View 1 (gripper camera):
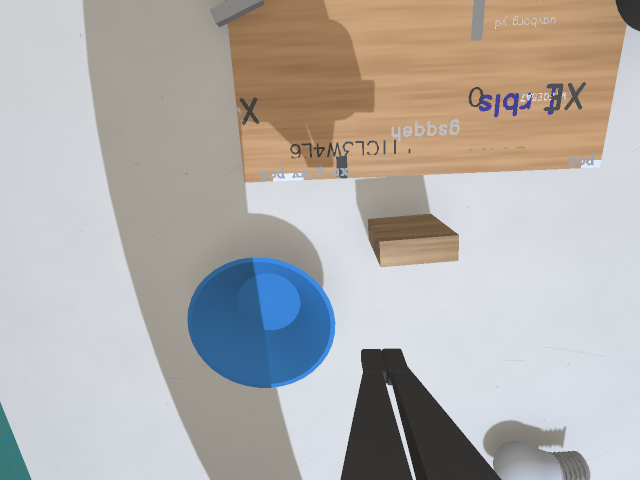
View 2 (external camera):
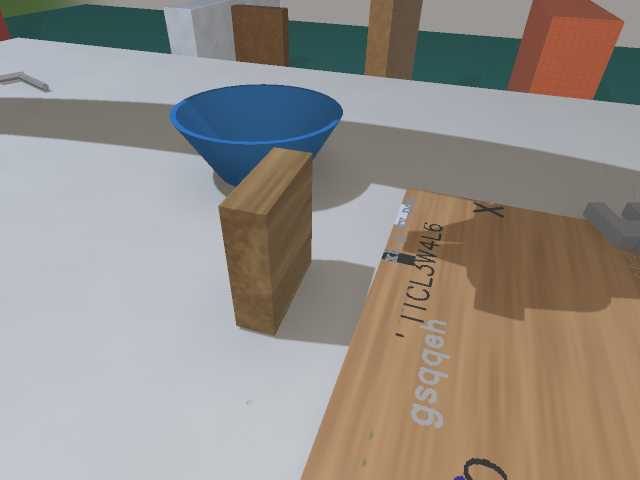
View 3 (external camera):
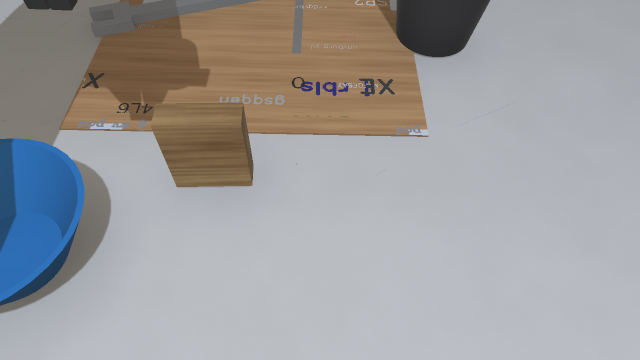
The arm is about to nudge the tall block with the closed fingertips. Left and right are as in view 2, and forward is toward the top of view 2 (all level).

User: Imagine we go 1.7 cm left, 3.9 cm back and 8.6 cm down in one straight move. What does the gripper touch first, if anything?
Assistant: Nothing
